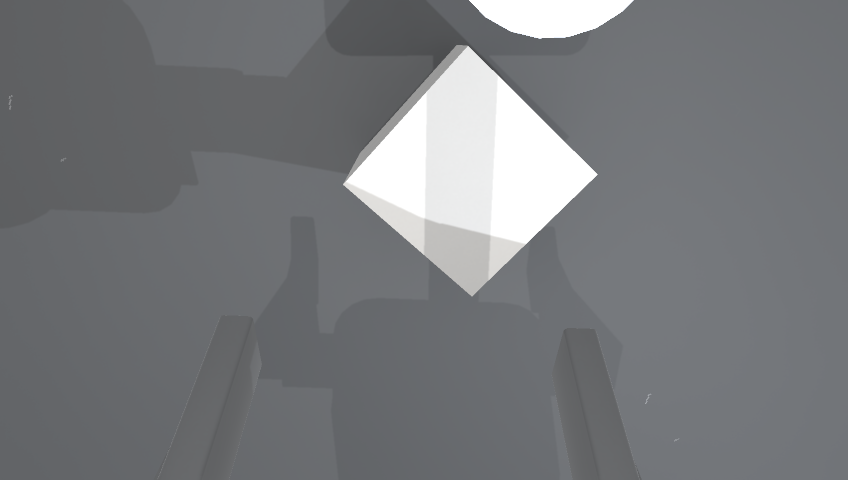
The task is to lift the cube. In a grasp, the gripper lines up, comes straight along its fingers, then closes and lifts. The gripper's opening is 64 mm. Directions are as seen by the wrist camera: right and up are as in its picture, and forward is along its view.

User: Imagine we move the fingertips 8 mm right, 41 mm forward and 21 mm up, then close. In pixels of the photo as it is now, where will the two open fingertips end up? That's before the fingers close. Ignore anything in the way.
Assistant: [325, 243] and [552, 252]

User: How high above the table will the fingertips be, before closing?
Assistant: 15 mm

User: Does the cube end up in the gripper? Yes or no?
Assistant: No

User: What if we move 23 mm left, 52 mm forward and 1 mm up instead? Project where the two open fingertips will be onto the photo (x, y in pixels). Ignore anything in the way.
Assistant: [228, 307] and [441, 315]

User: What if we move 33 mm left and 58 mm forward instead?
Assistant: [203, 309] and [410, 317]
